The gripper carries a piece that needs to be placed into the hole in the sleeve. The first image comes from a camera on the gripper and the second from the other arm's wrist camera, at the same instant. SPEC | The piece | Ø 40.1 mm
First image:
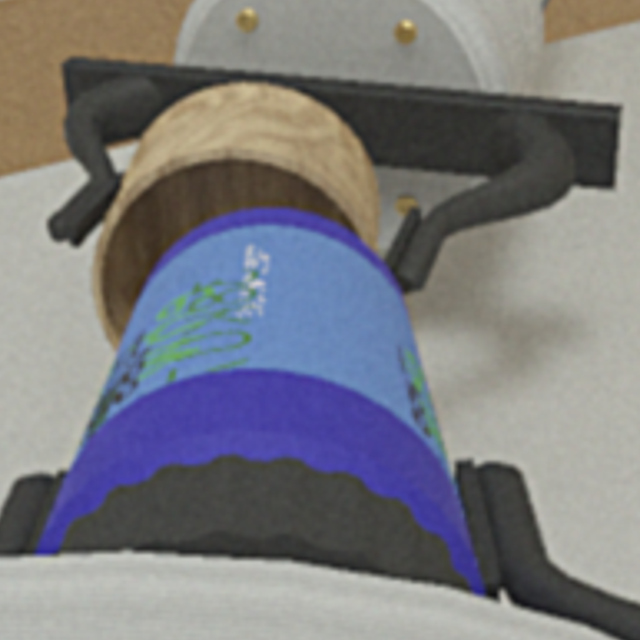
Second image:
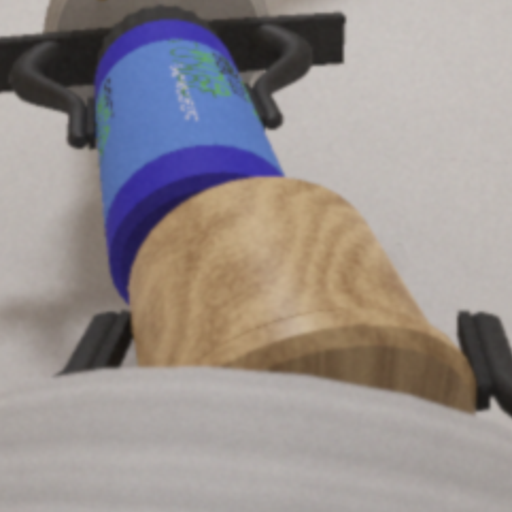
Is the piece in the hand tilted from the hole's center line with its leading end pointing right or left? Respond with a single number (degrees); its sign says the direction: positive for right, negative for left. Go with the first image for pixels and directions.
0
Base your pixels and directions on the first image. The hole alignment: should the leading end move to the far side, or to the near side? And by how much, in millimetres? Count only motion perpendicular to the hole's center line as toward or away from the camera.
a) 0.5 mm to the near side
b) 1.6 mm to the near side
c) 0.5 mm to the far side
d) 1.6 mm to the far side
b
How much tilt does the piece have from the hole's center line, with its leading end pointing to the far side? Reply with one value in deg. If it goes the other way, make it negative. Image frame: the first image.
+4
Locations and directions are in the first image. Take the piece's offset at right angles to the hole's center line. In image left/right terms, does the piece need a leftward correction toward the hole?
Yes
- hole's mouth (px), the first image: (235, 289)
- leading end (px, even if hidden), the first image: (272, 337)
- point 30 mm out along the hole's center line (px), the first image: (219, 376)
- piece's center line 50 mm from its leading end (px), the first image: (262, 502)
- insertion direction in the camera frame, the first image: [-0.05, -0.24, 0.97]
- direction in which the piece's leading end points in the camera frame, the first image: [-0.07, -0.17, 0.98]
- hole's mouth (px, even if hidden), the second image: (257, 287)
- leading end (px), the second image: (212, 264)
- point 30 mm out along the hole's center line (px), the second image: (227, 199)
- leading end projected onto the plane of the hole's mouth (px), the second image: (224, 304)
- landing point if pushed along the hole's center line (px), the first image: (275, 304)
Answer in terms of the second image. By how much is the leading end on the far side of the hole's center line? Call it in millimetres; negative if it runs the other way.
+1.6
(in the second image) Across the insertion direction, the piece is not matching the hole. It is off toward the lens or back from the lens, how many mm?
Back from the lens, 1.6 mm.
